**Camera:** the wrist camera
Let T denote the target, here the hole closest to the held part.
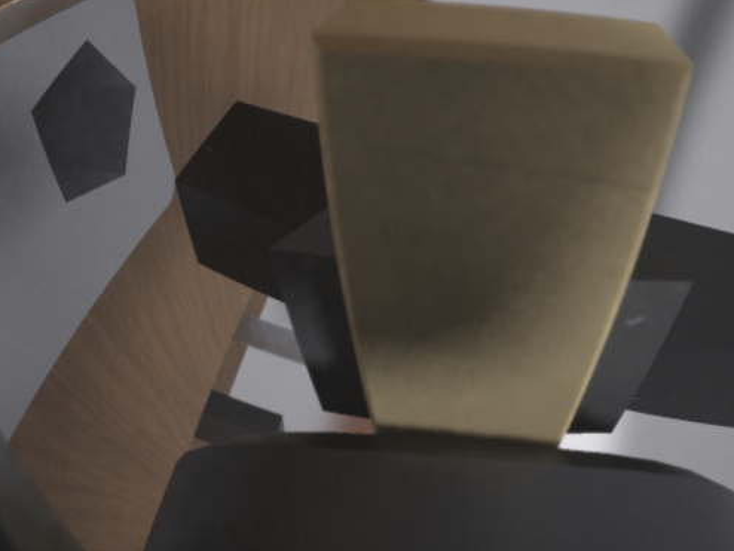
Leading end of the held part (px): [230, 184]
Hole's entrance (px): [90, 123]
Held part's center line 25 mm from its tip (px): [329, 220]
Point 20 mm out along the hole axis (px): [147, 128]
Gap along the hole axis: 43.4 mm
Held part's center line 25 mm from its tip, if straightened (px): [339, 197]
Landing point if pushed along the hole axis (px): [92, 164]

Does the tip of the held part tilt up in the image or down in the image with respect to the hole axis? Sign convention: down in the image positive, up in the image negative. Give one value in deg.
-11

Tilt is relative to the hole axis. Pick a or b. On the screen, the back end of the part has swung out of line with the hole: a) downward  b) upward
a

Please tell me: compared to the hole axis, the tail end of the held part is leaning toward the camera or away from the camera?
Toward

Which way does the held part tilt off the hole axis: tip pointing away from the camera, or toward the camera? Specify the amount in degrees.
8° away

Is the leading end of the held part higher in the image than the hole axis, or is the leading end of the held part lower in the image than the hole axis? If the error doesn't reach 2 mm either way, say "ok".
Lower

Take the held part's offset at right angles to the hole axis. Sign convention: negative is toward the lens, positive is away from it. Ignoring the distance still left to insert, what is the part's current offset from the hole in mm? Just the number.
2.4

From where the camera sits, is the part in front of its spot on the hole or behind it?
behind
